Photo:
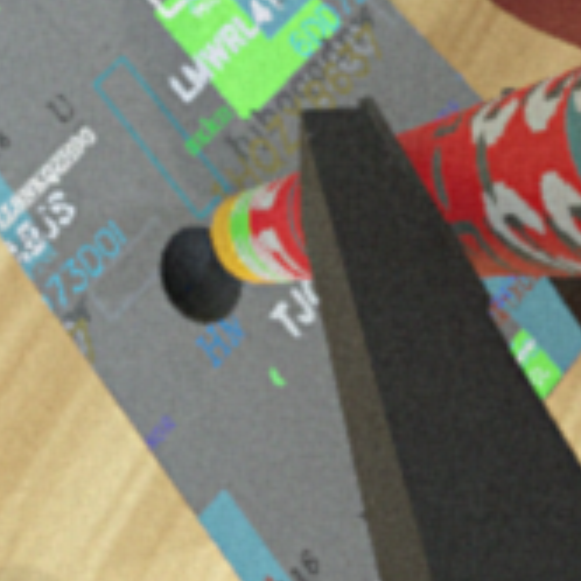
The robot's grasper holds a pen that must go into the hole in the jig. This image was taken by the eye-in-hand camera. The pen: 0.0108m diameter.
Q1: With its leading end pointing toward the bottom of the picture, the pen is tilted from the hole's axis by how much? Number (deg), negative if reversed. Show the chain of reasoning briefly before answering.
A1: Leading end at (247, 237)
50 mm back along its center line: (341, 219)
If it were straight, that would be at (358, 309)
The difference has a component of 90.0 px toward the top of the picture
At about 11.35 px/mm, that's 90.0 / 11.35 = 7.9 mm
Its back end leans asin(7.9 / 50) = 9° that way, so its leading end points toward the bottom of the picture
Final answer: 9

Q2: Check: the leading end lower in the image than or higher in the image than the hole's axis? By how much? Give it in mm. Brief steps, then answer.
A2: Leading end at (247, 237), hole at (200, 274)
Gap along the axis ≈ 3.9 mm
Pushed straight in, it lands at (241, 233)
Its miss has a component of 41.2 px toward the top of the picture
Scale that way ≈ 7.9 px/mm
Offset = 41.2 / 7.9 = 5.2 mm
Final answer: 5.2 mm higher

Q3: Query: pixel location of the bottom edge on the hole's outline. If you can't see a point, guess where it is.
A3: (206, 324)

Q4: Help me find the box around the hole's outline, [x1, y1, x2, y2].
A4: [159, 225, 242, 324]

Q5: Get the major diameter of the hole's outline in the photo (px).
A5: 101

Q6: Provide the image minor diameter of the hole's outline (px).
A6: 81

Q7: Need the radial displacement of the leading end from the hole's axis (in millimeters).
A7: 8.6
